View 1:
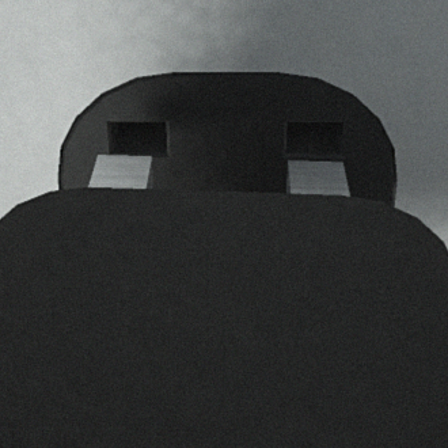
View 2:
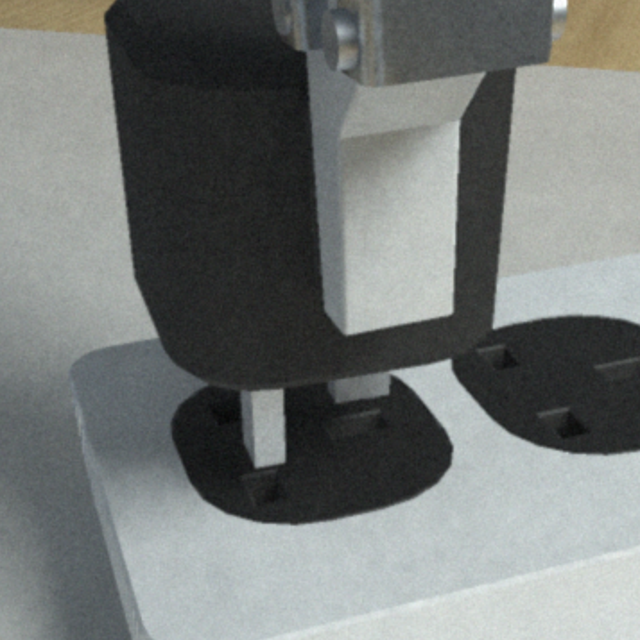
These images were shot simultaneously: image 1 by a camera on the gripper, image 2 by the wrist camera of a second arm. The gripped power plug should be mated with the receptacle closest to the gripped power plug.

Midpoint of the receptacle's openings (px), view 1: [226, 201]
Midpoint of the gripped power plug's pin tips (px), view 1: [218, 233]
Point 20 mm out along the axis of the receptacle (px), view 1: [228, 331]
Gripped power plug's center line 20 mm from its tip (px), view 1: [212, 385]
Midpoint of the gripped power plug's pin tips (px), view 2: [308, 402]
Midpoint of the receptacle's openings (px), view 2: [308, 433]
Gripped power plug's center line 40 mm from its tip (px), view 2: [303, 123]
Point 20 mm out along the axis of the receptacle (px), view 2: [301, 309]
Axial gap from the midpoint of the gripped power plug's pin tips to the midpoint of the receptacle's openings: 6 mm
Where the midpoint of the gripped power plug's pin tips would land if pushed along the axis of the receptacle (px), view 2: [310, 436]
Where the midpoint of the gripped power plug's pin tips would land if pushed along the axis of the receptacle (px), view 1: [219, 201]
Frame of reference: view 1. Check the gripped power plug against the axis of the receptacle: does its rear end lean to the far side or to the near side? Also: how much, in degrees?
Far side, 1 degree
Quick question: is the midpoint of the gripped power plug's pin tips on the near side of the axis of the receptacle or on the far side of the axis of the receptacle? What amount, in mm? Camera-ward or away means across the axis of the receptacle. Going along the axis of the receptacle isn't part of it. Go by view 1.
0 mm
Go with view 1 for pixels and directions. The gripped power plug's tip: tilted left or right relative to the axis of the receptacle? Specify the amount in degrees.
Right, 2 degrees
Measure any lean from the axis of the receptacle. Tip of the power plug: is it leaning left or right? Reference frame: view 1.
Right.
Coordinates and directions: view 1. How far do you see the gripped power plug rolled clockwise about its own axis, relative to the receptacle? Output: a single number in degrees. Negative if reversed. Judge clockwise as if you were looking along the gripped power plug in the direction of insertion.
1
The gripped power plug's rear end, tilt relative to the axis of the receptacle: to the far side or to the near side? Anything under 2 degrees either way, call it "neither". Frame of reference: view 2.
neither
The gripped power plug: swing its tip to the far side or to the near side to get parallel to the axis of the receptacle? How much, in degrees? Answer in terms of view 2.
Near side, 1 degree
